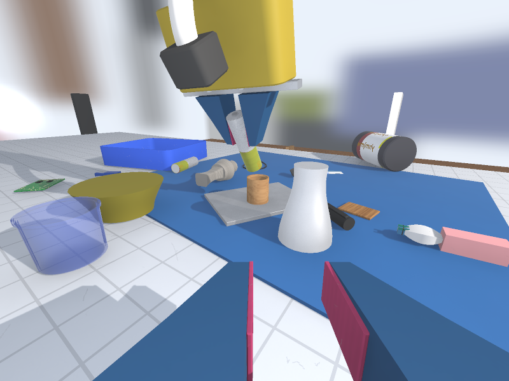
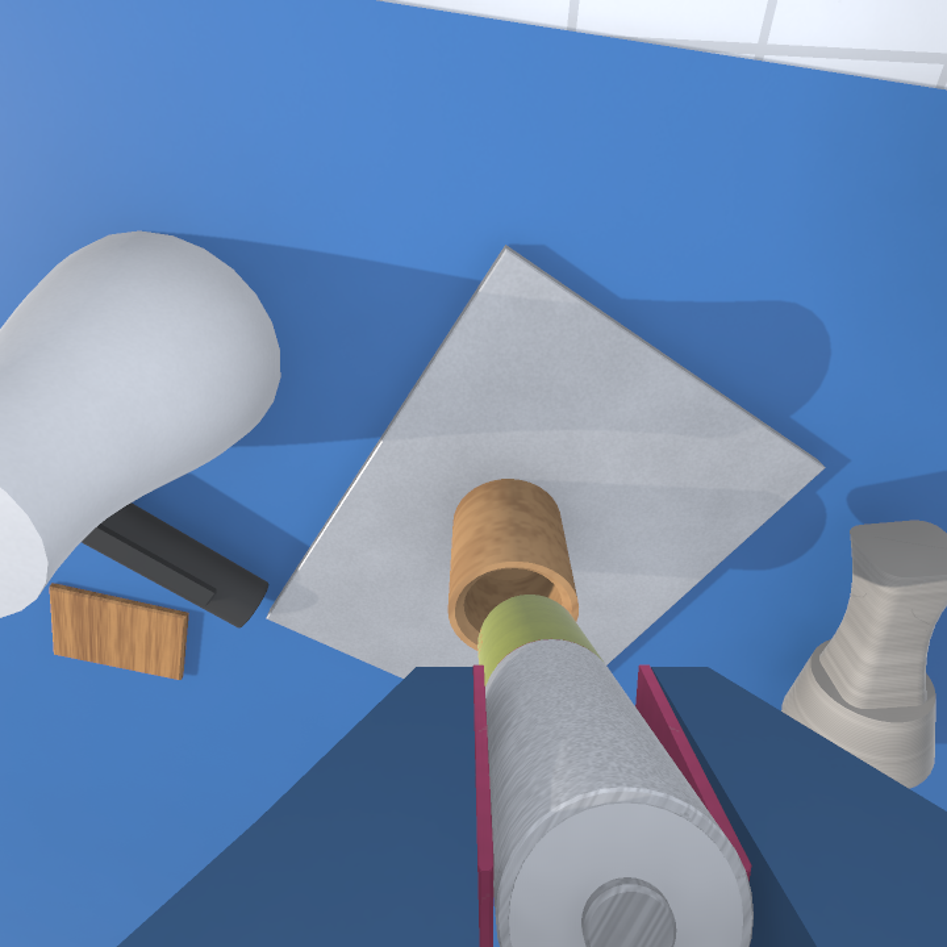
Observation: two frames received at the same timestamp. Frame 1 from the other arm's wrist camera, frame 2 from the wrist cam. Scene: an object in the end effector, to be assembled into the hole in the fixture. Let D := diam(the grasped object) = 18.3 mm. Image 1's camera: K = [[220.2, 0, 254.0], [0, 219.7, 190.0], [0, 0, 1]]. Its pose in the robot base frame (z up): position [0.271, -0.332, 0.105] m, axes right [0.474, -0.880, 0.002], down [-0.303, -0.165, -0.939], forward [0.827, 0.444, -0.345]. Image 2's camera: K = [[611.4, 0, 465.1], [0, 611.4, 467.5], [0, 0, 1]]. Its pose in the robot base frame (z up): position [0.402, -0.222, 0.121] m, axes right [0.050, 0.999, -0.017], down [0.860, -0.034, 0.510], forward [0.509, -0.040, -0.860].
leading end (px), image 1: [254, 166]
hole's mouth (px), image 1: [257, 177]
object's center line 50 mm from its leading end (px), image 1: [240, 128]
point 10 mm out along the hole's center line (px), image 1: [257, 168]
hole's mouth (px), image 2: [513, 612]
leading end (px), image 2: [529, 645]
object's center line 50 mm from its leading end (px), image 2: [584, 801]
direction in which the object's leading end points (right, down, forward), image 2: [0.00, -0.01, 1.00]
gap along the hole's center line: 1.32 cm
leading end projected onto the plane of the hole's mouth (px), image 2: [524, 594]
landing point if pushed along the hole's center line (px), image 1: [254, 177]

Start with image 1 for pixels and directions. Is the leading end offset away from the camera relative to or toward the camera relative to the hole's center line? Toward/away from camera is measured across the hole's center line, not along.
toward

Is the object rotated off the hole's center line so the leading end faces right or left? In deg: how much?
right, 16 degrees

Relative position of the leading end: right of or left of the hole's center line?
left

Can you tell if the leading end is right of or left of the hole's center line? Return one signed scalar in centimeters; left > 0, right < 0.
0.42

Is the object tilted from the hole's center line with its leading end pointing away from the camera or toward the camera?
away

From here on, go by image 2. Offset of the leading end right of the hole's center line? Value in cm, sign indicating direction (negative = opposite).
0.25
